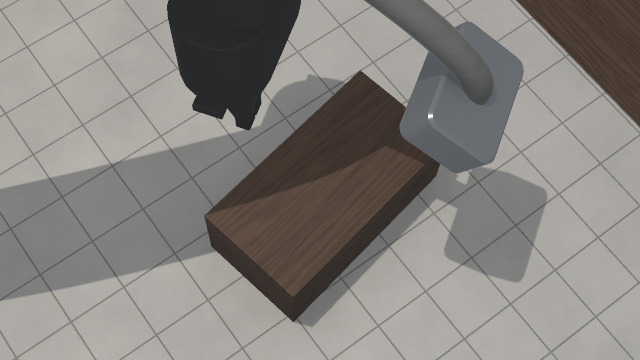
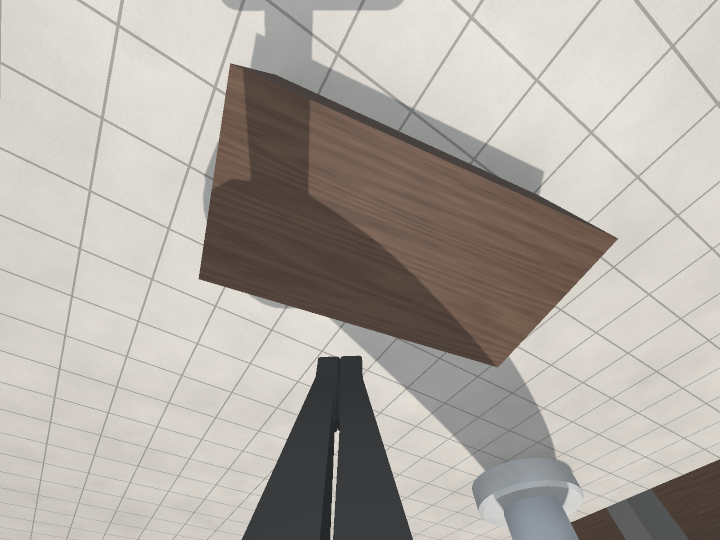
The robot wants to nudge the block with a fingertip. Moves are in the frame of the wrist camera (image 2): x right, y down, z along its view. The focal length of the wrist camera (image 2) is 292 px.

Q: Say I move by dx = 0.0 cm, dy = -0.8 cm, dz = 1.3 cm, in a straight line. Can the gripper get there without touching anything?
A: Yes

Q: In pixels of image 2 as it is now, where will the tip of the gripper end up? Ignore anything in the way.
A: [341, 337]

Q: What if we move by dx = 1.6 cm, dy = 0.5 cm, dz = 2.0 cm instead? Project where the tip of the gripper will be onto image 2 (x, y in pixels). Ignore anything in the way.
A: [373, 360]

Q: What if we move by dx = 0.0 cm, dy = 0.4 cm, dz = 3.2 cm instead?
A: [344, 351]

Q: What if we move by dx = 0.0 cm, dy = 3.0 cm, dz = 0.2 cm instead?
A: [340, 428]

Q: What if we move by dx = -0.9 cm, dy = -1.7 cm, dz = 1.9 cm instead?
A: [325, 317]
